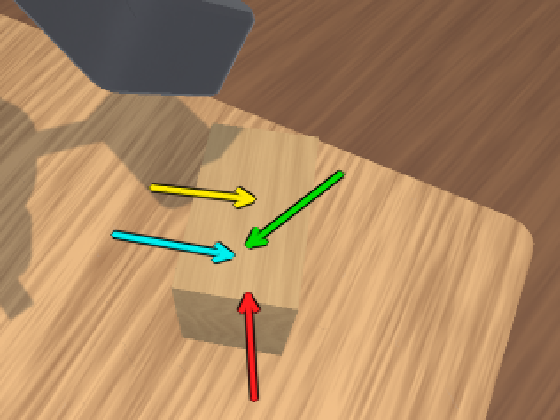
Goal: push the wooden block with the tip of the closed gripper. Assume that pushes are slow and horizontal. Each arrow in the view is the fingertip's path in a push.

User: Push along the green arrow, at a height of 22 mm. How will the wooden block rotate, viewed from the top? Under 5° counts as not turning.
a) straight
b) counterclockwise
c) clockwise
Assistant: b
